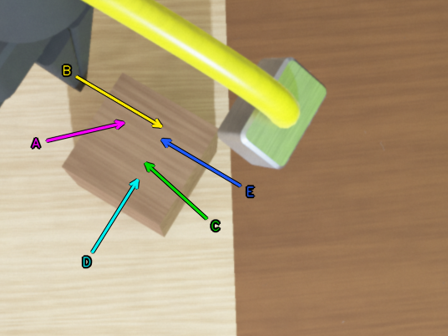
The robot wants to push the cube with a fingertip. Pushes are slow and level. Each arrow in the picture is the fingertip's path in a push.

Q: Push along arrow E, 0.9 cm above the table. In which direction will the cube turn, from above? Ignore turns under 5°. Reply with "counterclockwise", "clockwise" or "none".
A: counterclockwise

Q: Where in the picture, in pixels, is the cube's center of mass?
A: [144, 158]
